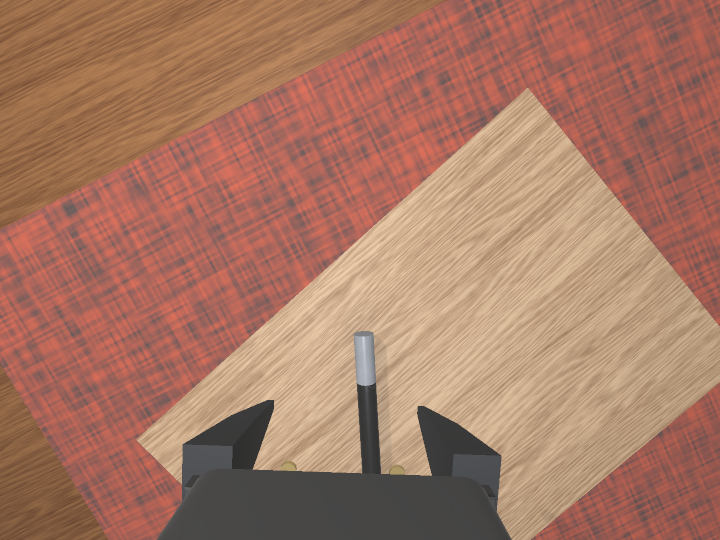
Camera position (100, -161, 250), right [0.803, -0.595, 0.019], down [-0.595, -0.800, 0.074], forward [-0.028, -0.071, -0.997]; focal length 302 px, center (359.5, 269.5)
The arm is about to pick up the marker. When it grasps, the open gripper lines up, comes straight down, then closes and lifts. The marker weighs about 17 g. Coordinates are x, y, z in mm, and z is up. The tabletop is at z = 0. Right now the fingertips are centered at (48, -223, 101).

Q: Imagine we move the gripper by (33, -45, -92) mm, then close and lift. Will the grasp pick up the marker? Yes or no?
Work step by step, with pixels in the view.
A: Open fingertips: (369, 364) and (457, 368)
Their height above the table: 9 mm
Way in: a finger hits the marker at (367, 369).
Answer: No

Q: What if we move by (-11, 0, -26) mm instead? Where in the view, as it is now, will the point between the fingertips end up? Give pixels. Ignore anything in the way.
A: (333, 394)

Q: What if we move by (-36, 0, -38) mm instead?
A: (302, 408)

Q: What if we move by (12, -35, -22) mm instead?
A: (399, 420)

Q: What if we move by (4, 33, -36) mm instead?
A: (320, 331)
